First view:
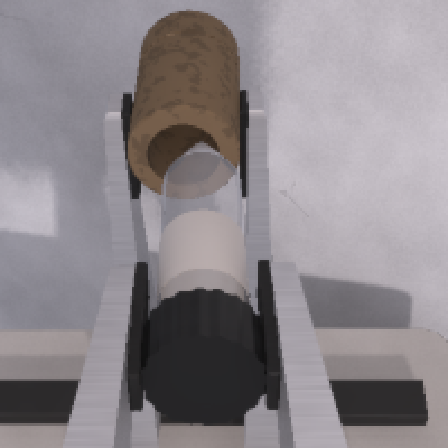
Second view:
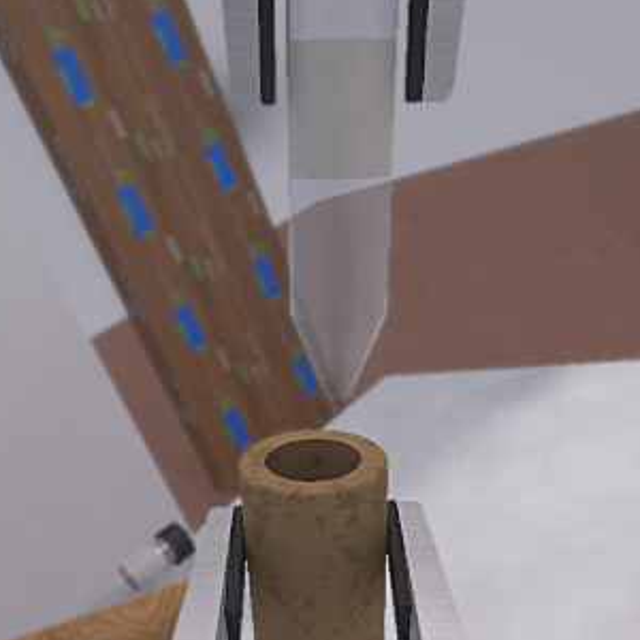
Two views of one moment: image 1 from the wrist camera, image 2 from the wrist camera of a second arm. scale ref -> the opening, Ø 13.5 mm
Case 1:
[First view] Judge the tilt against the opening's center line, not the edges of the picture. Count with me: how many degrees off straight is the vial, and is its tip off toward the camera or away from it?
5 degrees, away from the camera.
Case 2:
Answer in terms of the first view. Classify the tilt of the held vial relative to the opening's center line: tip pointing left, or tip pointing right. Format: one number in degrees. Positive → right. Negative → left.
-1
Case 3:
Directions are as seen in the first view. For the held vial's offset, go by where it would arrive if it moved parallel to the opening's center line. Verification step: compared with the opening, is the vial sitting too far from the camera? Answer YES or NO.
NO
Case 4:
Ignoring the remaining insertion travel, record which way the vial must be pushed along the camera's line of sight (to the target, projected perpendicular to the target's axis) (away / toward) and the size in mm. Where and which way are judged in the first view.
Away, 6.0 mm
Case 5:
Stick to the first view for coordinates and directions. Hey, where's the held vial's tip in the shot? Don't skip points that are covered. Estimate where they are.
(201, 150)
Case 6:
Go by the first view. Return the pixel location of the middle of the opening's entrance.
(183, 155)
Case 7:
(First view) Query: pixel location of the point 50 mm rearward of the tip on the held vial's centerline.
(203, 342)
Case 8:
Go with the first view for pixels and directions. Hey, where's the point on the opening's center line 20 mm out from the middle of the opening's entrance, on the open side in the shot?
(178, 225)
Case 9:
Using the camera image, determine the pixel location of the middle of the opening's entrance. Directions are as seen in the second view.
(313, 459)
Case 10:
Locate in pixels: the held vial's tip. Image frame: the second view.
(337, 397)
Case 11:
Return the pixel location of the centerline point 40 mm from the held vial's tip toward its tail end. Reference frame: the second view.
(341, 66)
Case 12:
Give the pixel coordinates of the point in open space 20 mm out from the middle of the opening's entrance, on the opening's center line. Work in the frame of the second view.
(307, 316)
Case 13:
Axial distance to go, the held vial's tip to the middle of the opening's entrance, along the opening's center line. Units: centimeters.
0.67 cm
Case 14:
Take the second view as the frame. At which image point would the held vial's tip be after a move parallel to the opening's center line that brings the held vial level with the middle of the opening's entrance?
(338, 440)
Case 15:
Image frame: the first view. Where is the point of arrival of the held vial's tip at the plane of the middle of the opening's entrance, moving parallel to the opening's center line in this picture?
(202, 128)
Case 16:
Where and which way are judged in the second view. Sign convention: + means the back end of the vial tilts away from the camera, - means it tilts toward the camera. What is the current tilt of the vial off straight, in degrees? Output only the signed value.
+5
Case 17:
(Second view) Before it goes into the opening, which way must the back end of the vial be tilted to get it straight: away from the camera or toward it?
The back end must be tilted 5° toward the camera.
